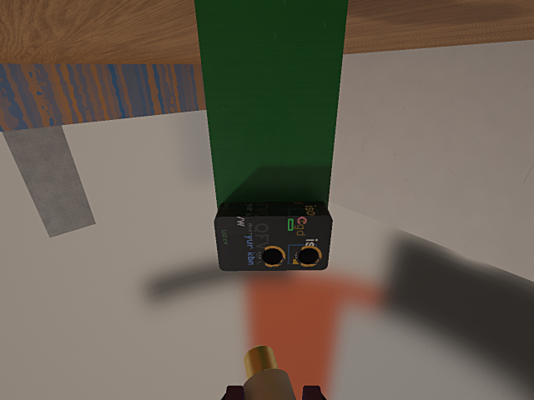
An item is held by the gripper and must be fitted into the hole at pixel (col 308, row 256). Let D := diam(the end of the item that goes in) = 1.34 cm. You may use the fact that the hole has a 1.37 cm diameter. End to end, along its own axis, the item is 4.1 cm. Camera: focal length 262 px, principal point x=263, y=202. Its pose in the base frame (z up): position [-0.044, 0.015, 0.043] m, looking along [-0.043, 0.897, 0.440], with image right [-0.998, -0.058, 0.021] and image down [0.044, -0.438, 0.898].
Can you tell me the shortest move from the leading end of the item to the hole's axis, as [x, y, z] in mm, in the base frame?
[-31.5, -2.2, -1.8]

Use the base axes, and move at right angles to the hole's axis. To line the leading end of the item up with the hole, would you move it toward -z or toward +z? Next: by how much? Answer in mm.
1.8 mm -z

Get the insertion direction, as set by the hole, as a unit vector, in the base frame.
[-0.07, 1.00, 0.00]

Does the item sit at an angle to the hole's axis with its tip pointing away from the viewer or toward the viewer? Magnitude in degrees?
2 deg toward

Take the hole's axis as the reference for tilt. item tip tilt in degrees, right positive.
-15

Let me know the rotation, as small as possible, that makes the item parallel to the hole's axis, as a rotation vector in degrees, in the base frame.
[1, 0, 15]
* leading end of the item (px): x=257, y=352
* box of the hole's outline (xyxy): [298, 247, 318, 264]
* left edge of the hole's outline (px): x=298, y=257
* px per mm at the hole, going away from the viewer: 1.2
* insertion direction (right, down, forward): [0.01, -0.44, 0.90]
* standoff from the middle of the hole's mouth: 65.1 mm
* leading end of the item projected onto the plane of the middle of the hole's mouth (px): x=260, y=258
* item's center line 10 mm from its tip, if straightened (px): x=256, y=375
